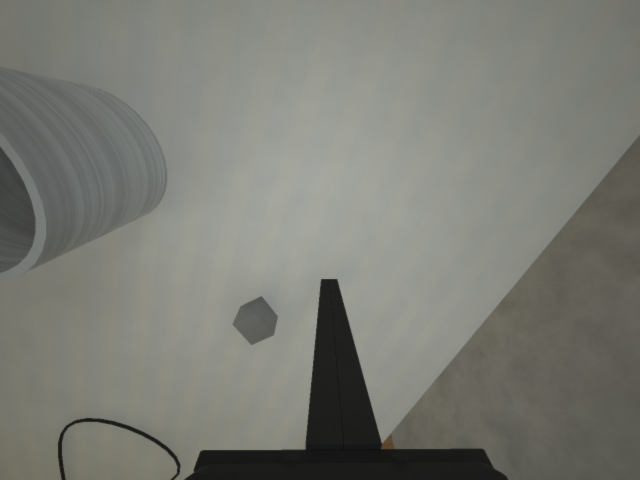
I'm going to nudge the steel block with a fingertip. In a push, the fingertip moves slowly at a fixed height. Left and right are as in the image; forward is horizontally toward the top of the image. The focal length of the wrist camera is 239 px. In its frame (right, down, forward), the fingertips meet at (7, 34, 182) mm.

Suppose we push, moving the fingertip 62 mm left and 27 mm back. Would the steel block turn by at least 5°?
Yes
